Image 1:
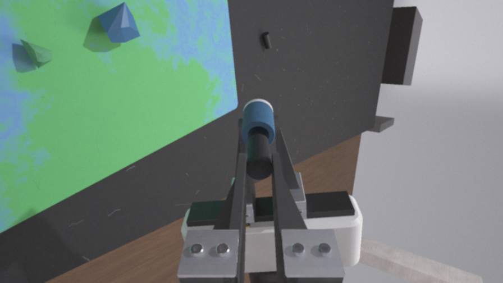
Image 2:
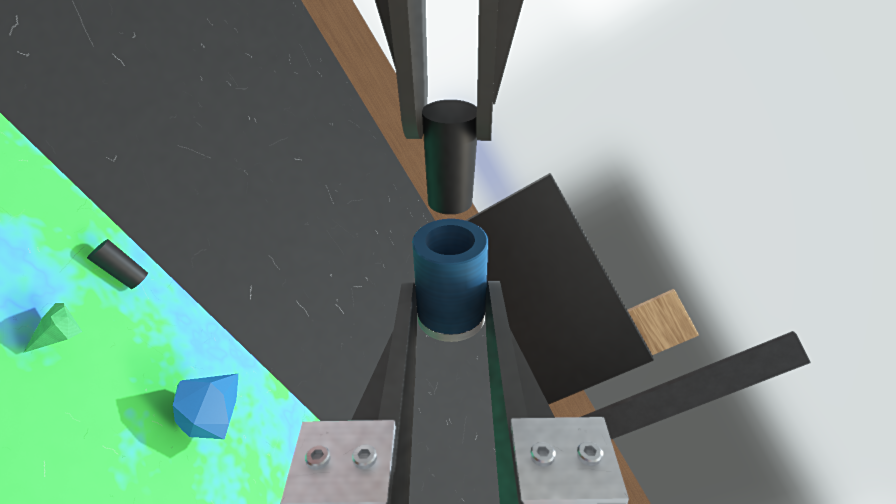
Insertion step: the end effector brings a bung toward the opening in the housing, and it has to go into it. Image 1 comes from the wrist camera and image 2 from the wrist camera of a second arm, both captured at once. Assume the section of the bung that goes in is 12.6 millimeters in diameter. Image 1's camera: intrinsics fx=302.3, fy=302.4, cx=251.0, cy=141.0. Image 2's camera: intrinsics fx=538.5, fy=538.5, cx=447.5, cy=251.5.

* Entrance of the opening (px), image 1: (258, 135)
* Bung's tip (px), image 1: (258, 142)
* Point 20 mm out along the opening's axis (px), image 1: (258, 155)
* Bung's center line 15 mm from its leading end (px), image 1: (258, 157)
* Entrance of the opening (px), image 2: (450, 239)
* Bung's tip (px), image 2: (450, 201)
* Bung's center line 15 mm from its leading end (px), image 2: (450, 150)
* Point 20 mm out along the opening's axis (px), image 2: (449, 175)
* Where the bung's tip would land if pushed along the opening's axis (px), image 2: (450, 234)
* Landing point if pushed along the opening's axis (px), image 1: (258, 132)

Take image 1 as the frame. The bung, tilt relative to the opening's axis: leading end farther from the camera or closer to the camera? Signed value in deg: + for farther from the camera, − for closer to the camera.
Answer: 0

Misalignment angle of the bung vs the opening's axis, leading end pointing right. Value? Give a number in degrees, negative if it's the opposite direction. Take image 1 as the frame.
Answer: -1

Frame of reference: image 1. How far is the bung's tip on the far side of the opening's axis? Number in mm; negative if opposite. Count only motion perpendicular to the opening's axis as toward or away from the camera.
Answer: -2.4
